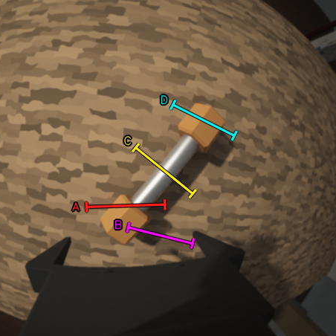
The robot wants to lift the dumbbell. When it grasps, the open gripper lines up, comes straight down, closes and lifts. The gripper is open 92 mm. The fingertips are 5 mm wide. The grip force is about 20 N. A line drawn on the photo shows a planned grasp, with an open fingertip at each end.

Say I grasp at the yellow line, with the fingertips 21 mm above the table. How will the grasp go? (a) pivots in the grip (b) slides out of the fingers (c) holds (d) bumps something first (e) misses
c
